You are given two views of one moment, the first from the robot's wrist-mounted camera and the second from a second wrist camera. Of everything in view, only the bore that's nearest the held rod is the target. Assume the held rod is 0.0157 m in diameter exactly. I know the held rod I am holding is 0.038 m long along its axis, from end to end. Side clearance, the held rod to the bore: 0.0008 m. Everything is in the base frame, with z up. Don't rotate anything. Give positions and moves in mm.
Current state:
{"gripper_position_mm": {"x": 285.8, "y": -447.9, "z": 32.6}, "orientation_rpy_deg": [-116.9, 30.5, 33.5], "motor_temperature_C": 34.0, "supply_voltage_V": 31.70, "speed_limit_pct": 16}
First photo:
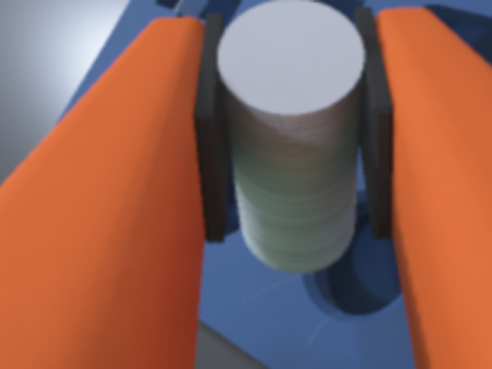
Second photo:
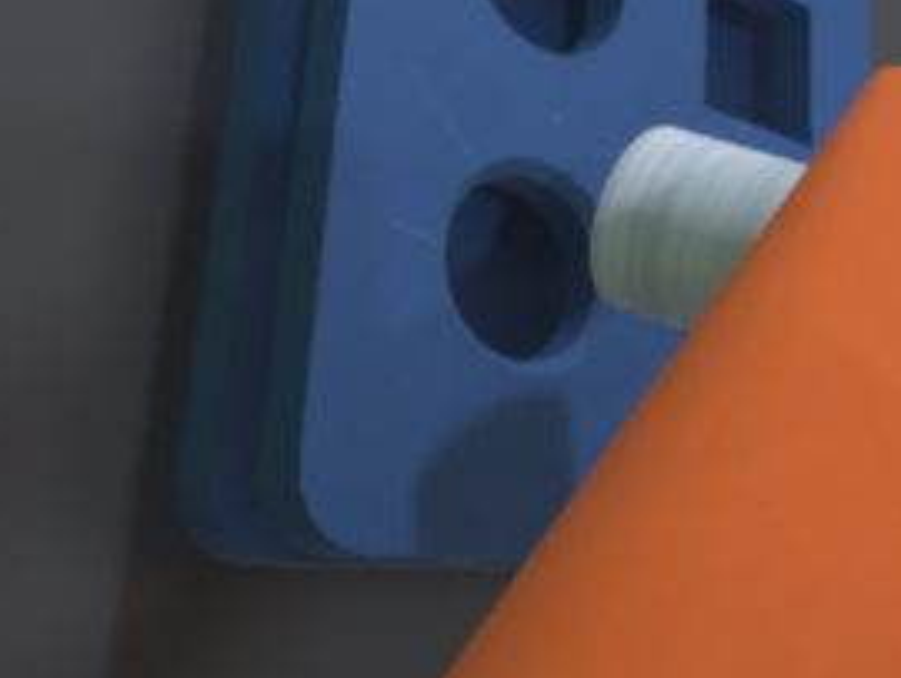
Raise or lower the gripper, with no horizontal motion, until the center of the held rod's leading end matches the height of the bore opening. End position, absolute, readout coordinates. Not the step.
{"x": 285.8, "y": -447.9, "z": 17.7}
